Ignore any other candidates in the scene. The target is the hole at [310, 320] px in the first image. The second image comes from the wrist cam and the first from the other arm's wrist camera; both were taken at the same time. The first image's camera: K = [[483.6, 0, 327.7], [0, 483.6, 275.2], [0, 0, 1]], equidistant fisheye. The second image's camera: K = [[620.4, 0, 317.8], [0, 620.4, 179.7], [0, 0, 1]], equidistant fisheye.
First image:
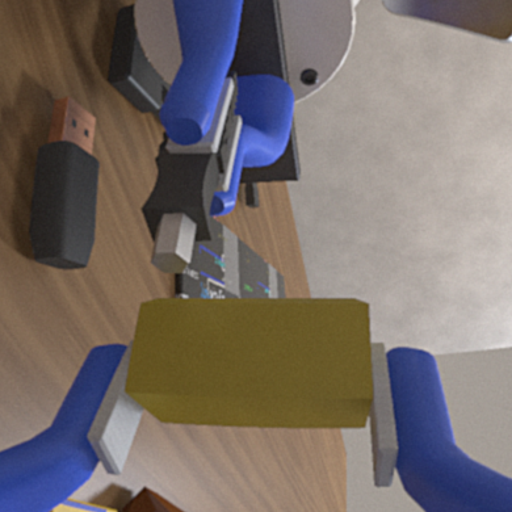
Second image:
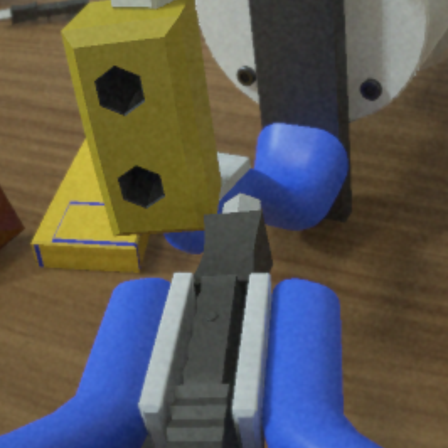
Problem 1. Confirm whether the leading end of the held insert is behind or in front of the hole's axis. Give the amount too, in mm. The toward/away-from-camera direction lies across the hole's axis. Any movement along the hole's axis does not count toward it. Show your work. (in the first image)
The first image: tip at (169, 263), hole at (310, 320)
The second image: tip at (244, 209), hole at (119, 91)
Let g be the gap along the axis, d the offset away from the first image's camera, and s the offset to the right in the first image
s ≈ -21.9 mm
In the first image it looks 7.4 mm out along the axis: 0.89 g - 0.44 d - 0.07 s = 7.4
In the second image it looks 5.8 mm out along the axis: 0.46 g + 0.69 d - 0.56 s = 5.8
Solving: g = 1.5 mm, d = -10.4 mm
Answer: In front, 10.4 mm
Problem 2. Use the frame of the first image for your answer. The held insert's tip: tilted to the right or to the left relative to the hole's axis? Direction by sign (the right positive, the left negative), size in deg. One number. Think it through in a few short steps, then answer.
Tip at (169, 263)
20 mm back along its center line: (189, 166)
If it were straight, that would be at (192, 162)
The difference has a component of 3.4 px to the left
At about 5.88 px/mm, that's 3.4 / 5.88 = 0.6 mm
Its back end leans asin(0.6 / 20) = 2° that way, so its tip points to the right
Answer: 2
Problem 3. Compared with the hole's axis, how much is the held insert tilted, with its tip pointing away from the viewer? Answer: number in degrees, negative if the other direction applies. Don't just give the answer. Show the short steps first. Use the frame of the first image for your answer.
Tip at (169, 263)
20 mm back along its center line: (189, 166)
If it were straight, that would be at (192, 162)
The difference has a component of 4.8 px away from the viewer
At about 4.16 px/mm, that's 4.8 / 4.16 = 1.2 mm
Its back end leans asin(1.2 / 20) = 3° that way, so its tip points toward the viewer
Answer: -3
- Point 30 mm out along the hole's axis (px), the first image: (313, 181)
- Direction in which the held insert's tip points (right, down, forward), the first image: [0.04, 0.82, -0.57]
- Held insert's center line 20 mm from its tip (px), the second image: (229, 310)
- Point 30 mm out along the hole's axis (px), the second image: (49, 222)
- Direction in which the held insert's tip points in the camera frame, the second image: [0.00, -0.56, 0.83]
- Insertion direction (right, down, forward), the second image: [-0.05, -0.53, 0.85]
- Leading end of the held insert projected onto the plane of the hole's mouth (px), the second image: (244, 203)
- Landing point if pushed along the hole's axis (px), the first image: (167, 271)
